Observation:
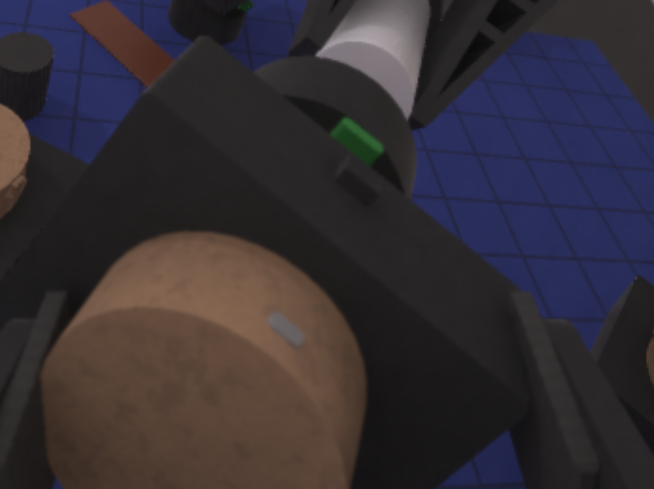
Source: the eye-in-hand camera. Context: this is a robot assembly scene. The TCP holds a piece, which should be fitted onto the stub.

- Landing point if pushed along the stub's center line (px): [340, 89]
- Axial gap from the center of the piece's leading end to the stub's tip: 18.8 mm
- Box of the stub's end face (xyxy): [305, 41, 413, 142]
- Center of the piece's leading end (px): [316, 148]
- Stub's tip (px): [358, 92]
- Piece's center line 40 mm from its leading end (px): [220, 367]

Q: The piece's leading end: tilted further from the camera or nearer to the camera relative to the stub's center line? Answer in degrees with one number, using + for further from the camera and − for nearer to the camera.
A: 0

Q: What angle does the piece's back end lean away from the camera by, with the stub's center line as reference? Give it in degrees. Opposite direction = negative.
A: 0
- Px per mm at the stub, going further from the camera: 5.4

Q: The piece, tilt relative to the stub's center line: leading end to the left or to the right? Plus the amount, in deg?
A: Right, 1°
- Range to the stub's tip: 13.0 cm

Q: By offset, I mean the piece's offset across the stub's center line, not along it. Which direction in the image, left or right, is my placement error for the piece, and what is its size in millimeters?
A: Left, 3.0 mm
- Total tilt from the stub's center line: 1°
